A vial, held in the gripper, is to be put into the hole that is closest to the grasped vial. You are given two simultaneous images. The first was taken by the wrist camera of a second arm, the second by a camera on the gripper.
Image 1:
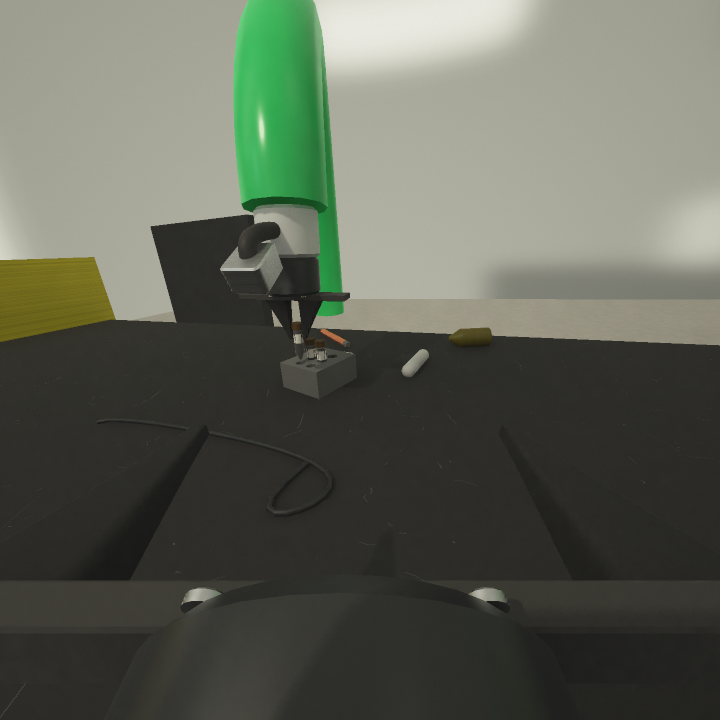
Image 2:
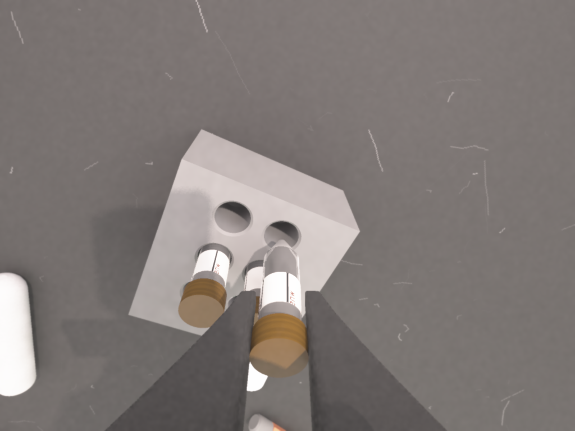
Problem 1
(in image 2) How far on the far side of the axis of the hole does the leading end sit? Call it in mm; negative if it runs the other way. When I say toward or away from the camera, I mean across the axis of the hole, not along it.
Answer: 0

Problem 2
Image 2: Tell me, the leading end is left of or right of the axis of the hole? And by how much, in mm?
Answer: 0 mm

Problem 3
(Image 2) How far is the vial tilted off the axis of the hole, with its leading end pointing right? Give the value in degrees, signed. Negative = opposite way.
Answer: 2

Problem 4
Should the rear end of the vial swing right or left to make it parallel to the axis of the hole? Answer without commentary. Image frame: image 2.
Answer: right
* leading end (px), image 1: [300, 359]
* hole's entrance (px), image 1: [301, 362]
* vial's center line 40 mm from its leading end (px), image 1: [297, 324]
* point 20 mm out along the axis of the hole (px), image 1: [298, 345]
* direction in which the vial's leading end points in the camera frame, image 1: [0.02, 0.94, 0.35]
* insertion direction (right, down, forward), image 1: [0.05, 0.94, 0.35]
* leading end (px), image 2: [281, 242]
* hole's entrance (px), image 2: [281, 237]
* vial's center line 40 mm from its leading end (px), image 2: [279, 349]
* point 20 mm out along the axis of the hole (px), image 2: [282, 278]
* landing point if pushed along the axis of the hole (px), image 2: [281, 237]
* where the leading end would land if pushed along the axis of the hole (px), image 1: [301, 362]
